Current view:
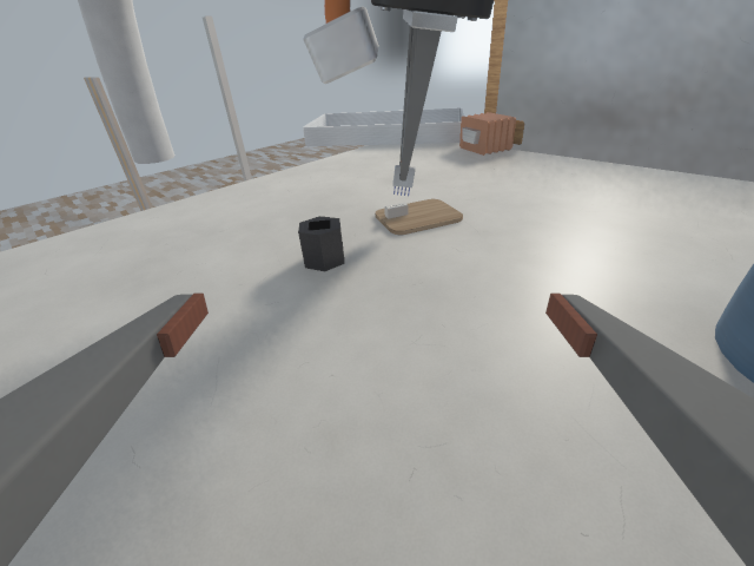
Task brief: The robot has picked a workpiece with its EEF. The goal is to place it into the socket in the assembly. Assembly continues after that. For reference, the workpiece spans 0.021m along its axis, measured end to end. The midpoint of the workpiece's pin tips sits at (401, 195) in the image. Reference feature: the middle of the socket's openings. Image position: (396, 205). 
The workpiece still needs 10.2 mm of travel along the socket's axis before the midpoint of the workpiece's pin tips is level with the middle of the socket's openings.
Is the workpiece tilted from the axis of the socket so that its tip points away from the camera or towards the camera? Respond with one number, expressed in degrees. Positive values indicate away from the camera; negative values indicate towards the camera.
4

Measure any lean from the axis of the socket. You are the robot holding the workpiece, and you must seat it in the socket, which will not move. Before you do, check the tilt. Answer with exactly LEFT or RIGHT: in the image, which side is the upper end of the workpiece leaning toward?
RIGHT

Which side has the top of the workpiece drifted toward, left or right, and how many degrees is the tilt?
Right, 9°

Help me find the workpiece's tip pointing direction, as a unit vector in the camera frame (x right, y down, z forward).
[-0.10, 0.79, 0.61]

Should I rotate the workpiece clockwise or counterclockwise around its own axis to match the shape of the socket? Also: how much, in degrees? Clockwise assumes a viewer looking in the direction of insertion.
Unclear from this view: somewhere between 12° counterclockwise and 47° counterclockwise. I'd look again from closer, or from another side.

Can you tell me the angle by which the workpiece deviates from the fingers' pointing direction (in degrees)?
0°

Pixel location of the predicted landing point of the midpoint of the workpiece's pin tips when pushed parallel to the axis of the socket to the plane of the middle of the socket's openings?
(401, 208)

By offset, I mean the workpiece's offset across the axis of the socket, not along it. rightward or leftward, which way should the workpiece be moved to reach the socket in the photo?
leftward

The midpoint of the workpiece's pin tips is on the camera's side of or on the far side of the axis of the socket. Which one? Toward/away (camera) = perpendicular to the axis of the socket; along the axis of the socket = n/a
Camera's side

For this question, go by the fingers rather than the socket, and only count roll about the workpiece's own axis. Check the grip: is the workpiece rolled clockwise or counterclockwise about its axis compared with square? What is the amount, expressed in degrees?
Hard to tell from this view: somewhere between 18° clockwise and 17° counterclockwise. I'd look again from closer, or from another side.
